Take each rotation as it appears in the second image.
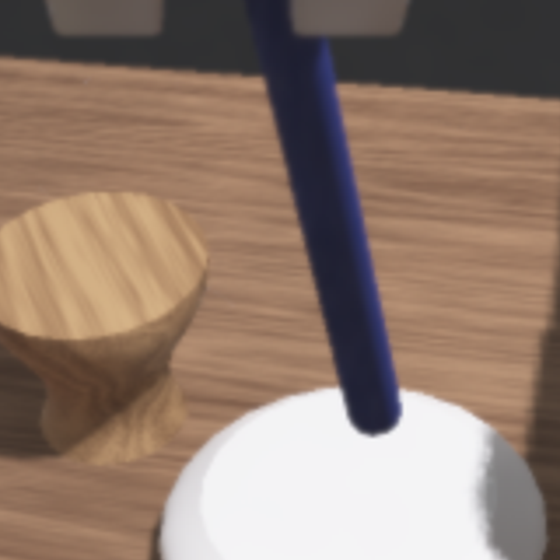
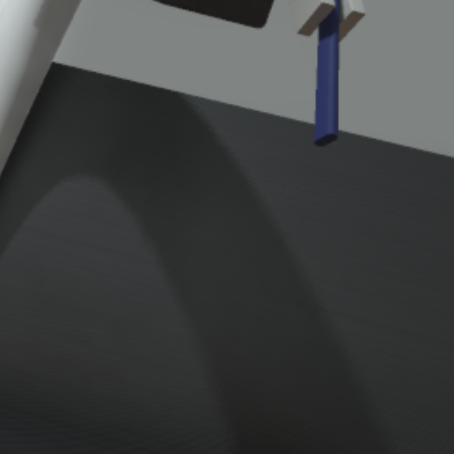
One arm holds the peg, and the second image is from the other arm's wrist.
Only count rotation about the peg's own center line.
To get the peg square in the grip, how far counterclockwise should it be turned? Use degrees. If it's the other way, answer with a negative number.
9

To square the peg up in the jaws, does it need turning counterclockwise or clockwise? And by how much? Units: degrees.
counterclockwise, 9 degrees
